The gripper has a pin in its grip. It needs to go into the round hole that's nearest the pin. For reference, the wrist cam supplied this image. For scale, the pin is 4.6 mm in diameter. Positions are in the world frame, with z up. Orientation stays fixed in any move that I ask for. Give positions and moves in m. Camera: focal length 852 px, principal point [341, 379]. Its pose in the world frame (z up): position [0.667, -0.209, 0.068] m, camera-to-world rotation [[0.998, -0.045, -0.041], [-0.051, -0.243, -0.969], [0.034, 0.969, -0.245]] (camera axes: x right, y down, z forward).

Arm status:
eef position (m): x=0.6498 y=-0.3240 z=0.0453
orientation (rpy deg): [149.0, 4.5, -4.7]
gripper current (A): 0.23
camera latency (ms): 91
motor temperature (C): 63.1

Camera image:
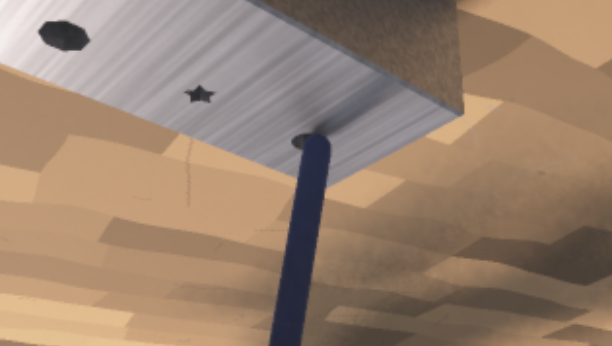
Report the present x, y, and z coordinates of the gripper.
x=0.6498 y=-0.3240 z=0.0453
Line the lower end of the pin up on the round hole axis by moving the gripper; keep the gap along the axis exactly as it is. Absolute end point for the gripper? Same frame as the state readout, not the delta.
x=0.6480 y=-0.3256 z=0.0453
